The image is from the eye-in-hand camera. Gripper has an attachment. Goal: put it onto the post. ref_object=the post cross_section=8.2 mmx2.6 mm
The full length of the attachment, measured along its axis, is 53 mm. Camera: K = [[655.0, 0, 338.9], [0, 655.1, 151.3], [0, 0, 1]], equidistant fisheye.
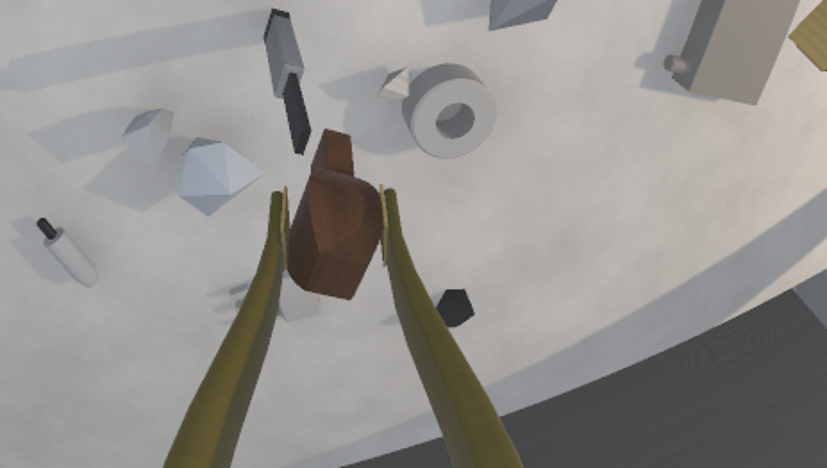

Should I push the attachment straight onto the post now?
Not yet. Tilt the attachment's back end 7.5° right, pivoting on its leading end. Shift the attachment 7 mm left and 5 mm toward the camera. Then push it straight on.
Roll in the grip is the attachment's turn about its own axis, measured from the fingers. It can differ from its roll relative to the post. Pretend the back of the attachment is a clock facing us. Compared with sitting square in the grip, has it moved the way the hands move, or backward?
It has moved the way the hands move, 19.3°.
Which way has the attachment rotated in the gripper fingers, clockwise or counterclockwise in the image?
Clockwise
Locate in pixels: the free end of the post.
[303, 142]
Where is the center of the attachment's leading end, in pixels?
[330, 151]
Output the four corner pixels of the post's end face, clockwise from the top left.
[302, 129], [311, 130], [303, 155], [294, 153]
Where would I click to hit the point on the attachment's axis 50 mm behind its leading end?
[335, 268]
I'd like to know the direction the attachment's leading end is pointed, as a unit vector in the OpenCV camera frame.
[-0.03, -0.52, 0.85]
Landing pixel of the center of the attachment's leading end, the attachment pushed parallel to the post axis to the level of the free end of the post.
[330, 149]
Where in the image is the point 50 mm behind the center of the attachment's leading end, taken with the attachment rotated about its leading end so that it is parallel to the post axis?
[365, 268]
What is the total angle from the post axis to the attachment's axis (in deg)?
7.7°
